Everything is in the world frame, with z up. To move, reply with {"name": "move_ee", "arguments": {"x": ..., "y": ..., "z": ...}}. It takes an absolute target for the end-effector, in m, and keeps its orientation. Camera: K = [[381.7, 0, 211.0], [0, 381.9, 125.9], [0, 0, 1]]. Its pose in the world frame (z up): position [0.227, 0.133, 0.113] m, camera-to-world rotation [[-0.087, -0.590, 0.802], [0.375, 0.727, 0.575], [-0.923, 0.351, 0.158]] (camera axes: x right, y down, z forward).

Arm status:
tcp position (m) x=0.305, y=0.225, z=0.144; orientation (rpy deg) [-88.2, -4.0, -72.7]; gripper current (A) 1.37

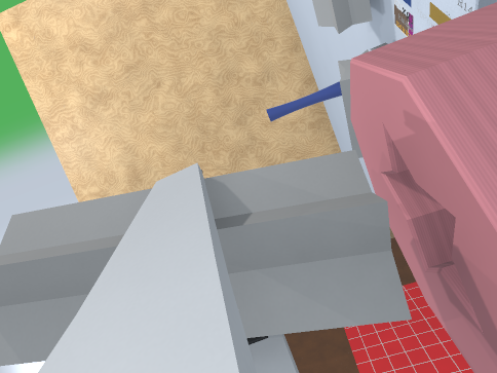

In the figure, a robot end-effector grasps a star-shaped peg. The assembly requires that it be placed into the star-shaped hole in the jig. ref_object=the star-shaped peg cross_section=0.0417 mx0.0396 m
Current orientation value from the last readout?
[-88.2, -4.0, -72.7]
